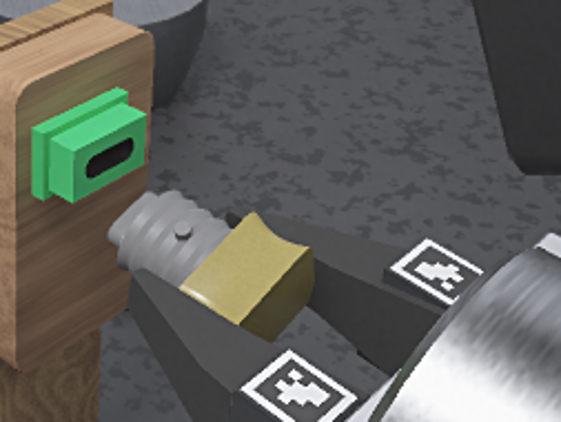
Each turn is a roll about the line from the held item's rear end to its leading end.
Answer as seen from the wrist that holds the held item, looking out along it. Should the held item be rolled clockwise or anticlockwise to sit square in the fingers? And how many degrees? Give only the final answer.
Clockwise, 23°

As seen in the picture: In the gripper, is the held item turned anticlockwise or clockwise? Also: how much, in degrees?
Anticlockwise, 23°
